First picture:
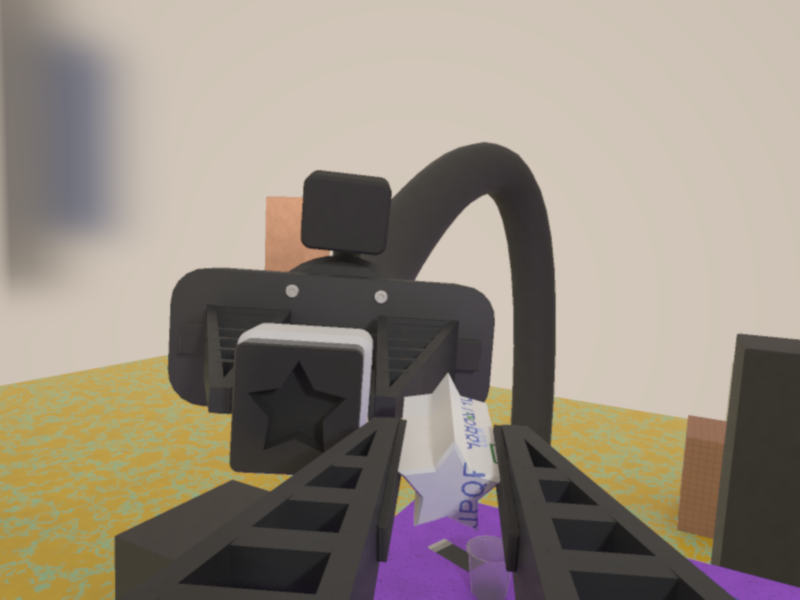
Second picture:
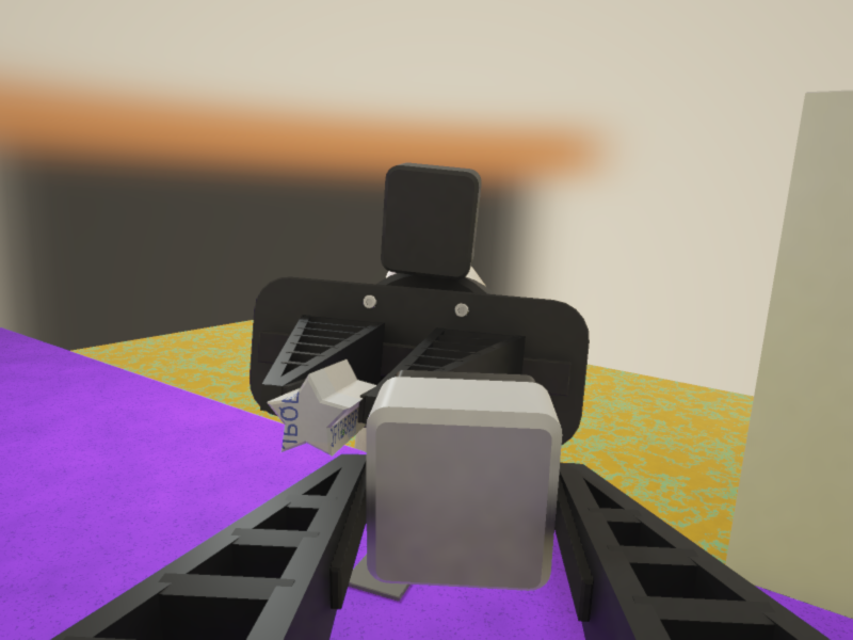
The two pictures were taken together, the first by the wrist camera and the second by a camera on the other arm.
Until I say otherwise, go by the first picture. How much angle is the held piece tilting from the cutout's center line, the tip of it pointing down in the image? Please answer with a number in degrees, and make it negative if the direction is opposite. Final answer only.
-11

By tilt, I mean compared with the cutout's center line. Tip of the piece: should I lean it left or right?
Left.

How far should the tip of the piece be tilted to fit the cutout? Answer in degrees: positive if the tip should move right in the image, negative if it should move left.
-5°

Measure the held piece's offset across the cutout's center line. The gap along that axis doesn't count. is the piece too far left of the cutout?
no

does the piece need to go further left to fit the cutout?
yes

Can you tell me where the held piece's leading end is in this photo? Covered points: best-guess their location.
[444, 411]

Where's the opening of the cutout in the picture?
[296, 411]

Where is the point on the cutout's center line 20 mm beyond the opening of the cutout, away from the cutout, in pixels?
[278, 442]

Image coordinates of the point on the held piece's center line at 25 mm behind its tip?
[448, 479]

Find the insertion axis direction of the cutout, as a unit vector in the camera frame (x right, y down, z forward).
[-0.06, -0.07, 1.00]

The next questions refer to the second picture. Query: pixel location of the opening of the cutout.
[462, 439]

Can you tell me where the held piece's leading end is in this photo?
[306, 419]

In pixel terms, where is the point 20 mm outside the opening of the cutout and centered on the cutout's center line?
[463, 401]

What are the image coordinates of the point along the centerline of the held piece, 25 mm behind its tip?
[341, 397]

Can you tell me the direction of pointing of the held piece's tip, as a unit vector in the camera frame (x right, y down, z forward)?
[-0.11, 0.05, -0.99]

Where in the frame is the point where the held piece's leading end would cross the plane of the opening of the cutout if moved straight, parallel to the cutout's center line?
[304, 422]

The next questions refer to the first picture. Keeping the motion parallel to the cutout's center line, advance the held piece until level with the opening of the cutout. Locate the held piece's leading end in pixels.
[443, 409]

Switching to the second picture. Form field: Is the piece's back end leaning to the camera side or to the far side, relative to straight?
The back end leans 9° to the far side.
